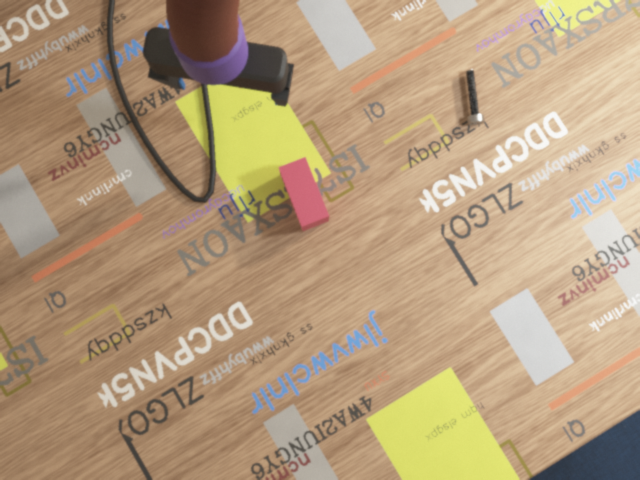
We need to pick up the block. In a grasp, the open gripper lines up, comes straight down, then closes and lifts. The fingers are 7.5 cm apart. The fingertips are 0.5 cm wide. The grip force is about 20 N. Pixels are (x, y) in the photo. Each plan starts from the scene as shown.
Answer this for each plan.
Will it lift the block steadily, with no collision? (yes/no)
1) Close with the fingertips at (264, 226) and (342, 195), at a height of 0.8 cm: yes
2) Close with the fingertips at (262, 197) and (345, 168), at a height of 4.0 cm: no
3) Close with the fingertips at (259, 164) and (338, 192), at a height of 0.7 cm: yes
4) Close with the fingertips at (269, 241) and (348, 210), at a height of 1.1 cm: yes
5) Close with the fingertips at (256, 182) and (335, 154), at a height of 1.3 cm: yes
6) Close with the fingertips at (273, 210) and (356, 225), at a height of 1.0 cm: yes
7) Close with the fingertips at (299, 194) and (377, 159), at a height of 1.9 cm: no
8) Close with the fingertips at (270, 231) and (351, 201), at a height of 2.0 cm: yes
